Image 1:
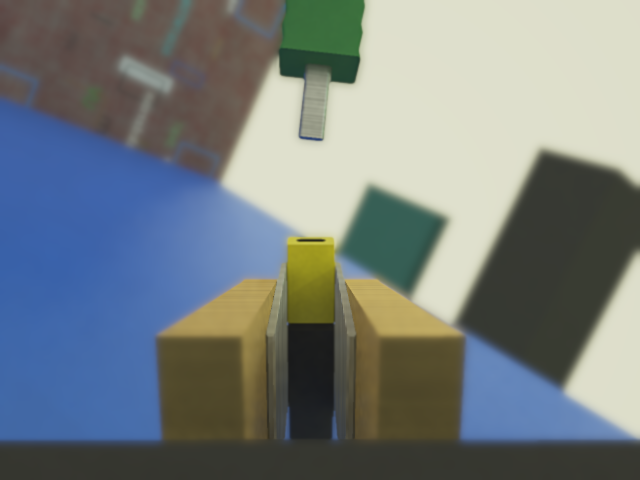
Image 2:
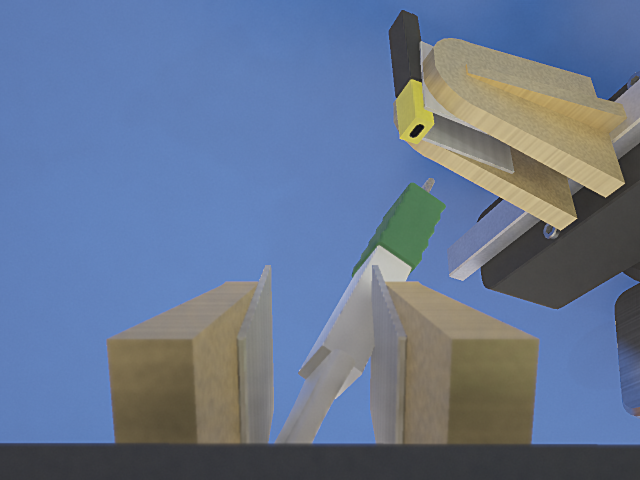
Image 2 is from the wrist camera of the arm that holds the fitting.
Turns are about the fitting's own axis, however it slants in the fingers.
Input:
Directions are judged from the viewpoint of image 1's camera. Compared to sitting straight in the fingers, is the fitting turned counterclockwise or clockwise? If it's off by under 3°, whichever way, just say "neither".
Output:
counterclockwise
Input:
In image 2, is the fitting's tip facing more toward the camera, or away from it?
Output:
away
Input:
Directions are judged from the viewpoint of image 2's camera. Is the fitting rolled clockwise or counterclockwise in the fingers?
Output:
clockwise
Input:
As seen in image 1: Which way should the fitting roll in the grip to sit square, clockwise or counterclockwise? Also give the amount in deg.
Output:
clockwise, 26.8°
